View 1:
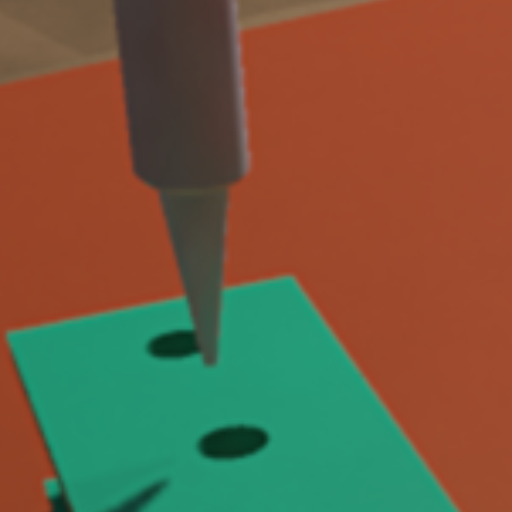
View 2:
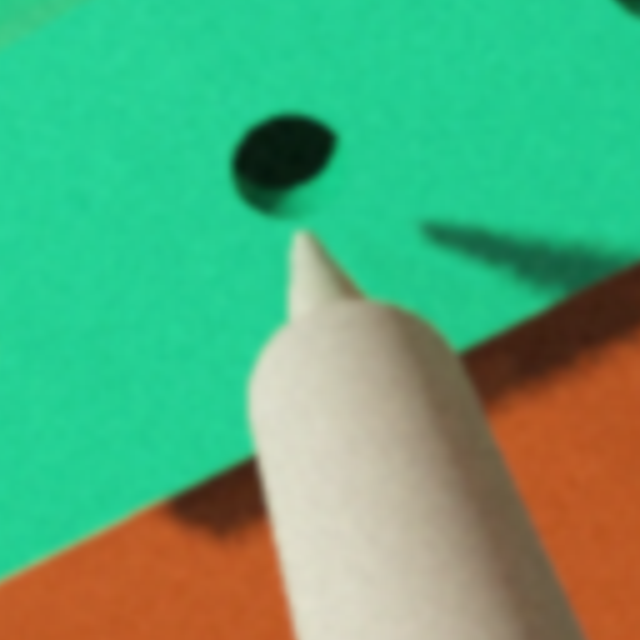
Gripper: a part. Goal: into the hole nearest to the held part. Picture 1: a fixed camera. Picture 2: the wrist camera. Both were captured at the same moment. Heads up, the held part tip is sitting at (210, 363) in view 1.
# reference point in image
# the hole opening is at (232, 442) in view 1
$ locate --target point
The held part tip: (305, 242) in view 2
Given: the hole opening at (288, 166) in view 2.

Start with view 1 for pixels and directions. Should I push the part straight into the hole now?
No. Tilt the part's tail end 4.7° left, pivoting on its tip. Shift the part 0.7 mm right. Then slide it straight in.

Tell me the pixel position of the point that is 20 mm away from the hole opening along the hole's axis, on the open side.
(199, 267)

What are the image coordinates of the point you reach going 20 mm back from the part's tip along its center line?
(192, 180)

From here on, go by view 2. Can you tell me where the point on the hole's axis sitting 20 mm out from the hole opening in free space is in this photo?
(331, 317)

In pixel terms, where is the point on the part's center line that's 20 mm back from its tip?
(354, 388)

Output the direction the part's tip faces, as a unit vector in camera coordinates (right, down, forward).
[0.05, -0.25, 0.97]

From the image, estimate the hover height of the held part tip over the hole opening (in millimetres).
9.3

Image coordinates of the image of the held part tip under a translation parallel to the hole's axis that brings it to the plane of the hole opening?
(288, 177)

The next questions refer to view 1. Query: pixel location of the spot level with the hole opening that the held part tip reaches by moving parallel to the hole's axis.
(225, 441)
